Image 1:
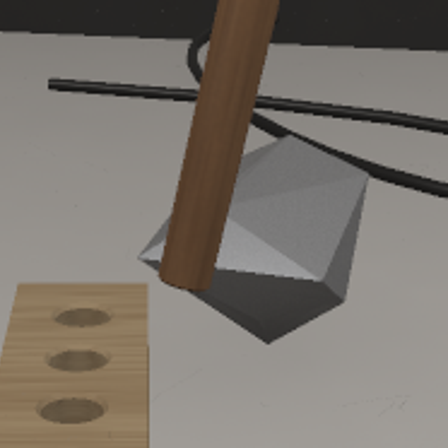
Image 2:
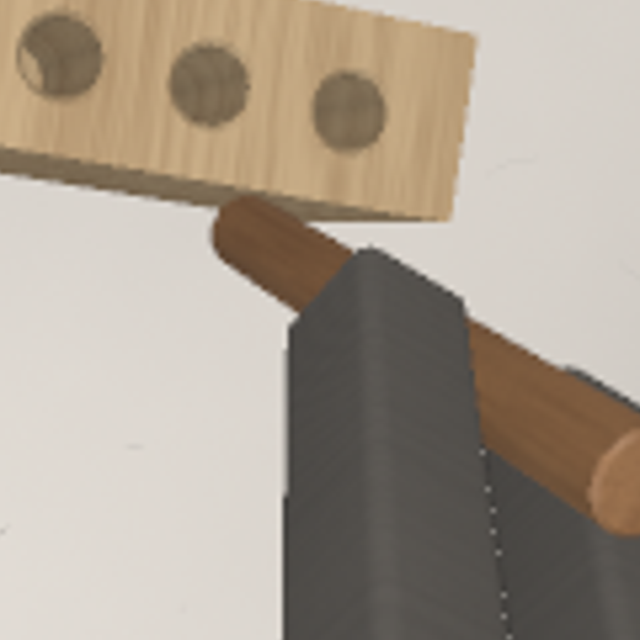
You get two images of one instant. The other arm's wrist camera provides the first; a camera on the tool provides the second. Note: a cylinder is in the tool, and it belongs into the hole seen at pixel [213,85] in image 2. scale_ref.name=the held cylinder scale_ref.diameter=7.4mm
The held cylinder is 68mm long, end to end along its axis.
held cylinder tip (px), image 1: (183, 283)
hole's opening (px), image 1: (77, 357)
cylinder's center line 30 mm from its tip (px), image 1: (237, 52)
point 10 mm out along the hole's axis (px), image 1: (75, 289)
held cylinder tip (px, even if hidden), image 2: (244, 231)
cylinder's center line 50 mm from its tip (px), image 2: (500, 393)
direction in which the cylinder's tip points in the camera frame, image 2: [-0.40, -0.28, 0.88]
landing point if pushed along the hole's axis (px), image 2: (213, 230)
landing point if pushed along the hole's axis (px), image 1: (182, 350)
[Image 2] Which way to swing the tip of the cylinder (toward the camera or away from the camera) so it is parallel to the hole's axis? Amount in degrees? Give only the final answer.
away, 1 degree
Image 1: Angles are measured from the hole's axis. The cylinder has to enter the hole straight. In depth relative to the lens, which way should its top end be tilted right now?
Toward the lens
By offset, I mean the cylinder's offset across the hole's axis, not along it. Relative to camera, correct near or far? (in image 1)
Near
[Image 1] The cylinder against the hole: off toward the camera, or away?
away
